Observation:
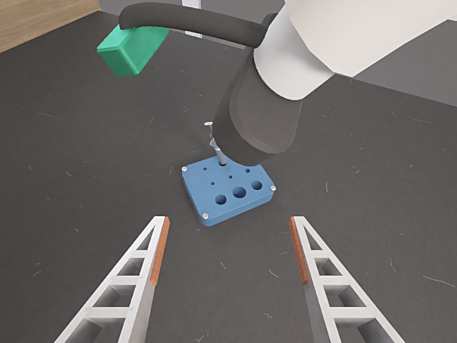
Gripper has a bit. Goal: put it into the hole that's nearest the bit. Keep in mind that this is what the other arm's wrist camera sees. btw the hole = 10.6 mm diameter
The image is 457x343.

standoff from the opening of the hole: 2.0 mm
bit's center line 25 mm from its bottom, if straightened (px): [224, 149]
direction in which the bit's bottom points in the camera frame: [0.19, 0.50, 0.84]
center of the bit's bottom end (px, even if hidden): [223, 161]
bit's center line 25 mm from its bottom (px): [219, 151]
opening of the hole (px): [222, 162]
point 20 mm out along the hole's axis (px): [222, 153]
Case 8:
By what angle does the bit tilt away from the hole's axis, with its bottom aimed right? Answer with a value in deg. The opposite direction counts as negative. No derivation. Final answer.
13.8
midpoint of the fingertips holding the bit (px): [213, 139]
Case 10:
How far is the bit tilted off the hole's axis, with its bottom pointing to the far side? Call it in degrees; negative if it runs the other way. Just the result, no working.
5.7
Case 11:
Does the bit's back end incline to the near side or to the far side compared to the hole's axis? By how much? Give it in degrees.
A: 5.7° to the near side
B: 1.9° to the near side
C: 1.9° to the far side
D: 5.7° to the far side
A
